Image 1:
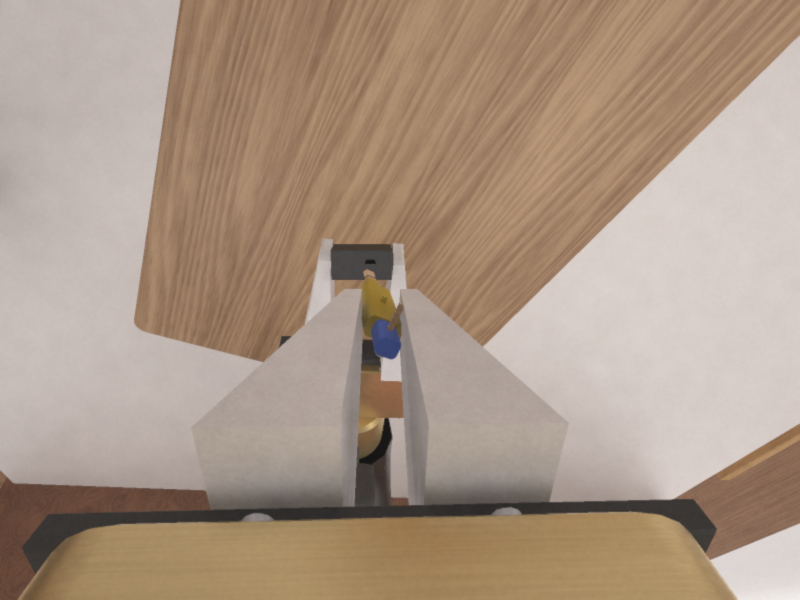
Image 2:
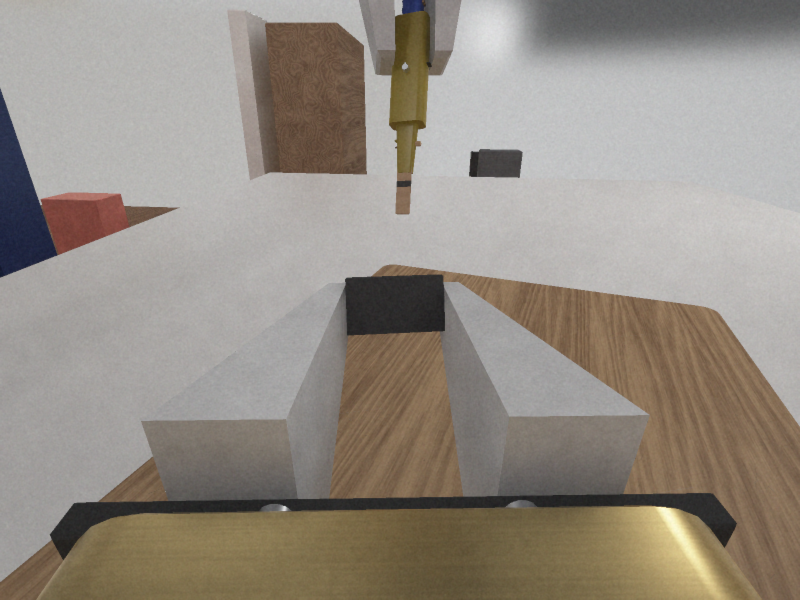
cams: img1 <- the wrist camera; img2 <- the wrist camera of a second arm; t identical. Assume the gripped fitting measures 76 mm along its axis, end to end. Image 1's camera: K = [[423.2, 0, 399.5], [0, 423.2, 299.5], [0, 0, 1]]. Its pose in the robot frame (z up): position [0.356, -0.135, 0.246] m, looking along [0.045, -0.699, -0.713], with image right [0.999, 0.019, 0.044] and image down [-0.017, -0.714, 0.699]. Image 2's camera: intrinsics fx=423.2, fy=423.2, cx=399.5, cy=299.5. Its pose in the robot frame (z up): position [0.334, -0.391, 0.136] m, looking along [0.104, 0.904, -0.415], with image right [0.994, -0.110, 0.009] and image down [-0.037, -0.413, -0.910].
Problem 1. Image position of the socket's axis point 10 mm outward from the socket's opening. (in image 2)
(404, 247)

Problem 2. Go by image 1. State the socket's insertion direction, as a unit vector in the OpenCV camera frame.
[-0.05, -0.31, 0.95]

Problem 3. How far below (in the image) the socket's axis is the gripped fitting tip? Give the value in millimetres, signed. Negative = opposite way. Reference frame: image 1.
+0.1

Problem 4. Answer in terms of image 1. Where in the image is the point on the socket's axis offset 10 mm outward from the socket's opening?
(369, 266)

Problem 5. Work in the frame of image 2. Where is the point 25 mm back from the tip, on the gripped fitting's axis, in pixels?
(406, 137)

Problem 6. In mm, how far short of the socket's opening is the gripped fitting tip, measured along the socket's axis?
20.7 mm

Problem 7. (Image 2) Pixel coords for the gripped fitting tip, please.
(403, 214)

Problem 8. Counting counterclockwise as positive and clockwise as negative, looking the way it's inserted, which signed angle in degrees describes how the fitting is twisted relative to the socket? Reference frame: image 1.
-23°

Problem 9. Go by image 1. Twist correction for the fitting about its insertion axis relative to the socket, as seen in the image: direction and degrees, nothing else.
counterclockwise 23°

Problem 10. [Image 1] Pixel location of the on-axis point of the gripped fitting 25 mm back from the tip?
(373, 290)

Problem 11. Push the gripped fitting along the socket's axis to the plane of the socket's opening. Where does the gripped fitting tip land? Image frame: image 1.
(370, 262)

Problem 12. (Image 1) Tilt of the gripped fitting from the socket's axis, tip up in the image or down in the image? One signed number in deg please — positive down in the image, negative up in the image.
-2

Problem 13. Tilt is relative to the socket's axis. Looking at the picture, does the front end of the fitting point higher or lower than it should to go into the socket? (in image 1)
higher

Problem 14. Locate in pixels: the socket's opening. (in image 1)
(370, 261)

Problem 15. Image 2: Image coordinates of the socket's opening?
(405, 277)

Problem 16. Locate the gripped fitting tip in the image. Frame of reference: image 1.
(369, 272)

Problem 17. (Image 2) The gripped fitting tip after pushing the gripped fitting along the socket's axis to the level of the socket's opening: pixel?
(405, 277)

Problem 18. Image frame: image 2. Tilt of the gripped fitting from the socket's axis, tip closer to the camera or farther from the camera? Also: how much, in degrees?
1° farther

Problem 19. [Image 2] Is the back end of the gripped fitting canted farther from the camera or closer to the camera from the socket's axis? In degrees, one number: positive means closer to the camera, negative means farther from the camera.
+1
